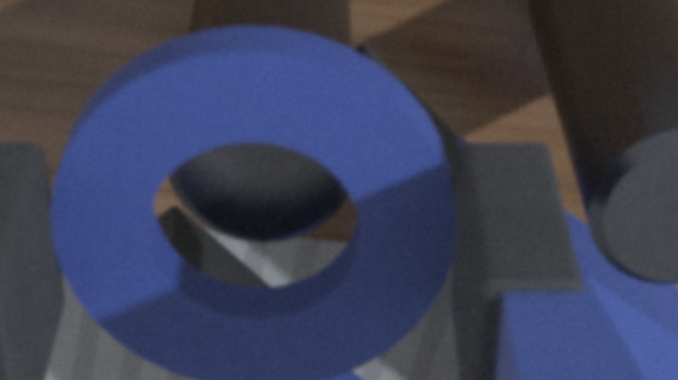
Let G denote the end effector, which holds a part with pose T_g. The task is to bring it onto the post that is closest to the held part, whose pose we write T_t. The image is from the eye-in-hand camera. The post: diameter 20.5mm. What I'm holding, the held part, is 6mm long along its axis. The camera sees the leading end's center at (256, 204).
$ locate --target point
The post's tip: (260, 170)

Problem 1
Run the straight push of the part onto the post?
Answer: Yes. It's lined up and straight, so slide it straight on.
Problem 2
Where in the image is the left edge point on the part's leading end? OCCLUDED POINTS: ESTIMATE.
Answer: (59, 188)
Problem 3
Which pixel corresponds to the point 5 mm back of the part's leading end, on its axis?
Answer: (254, 230)
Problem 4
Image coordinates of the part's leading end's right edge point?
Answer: (450, 219)
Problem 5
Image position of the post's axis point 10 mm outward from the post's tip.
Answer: (256, 221)
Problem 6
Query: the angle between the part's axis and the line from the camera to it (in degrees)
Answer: 33
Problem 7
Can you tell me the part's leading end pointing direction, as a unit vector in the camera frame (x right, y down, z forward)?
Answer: [0.00, -0.57, 0.82]
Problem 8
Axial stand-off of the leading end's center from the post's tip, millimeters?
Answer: 7 mm
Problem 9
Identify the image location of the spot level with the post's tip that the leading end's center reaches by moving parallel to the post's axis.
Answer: (259, 170)
